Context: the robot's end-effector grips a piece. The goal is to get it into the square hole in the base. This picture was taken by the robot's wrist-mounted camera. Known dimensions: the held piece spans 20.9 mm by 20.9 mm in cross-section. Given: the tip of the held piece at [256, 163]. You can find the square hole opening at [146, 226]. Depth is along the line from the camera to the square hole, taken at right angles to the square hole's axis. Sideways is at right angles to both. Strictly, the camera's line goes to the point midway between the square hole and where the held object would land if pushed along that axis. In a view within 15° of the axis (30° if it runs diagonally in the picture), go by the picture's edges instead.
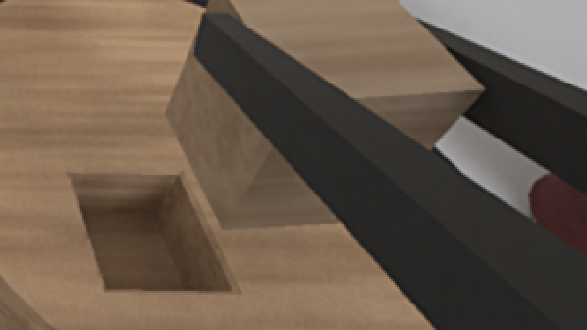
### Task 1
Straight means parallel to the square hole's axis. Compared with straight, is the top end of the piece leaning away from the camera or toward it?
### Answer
Toward
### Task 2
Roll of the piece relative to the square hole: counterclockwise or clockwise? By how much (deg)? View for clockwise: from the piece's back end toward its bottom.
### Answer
Counterclockwise, 1°
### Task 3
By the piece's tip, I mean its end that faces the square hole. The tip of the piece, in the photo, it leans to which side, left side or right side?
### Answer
right
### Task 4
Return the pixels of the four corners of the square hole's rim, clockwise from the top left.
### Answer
[69, 170], [180, 172], [235, 289], [107, 287]
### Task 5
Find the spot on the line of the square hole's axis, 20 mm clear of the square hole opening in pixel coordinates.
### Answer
[186, 167]
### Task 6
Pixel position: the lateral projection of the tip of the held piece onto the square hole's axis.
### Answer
[189, 161]
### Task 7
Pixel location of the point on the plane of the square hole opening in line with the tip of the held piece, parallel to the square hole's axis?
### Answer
[205, 227]
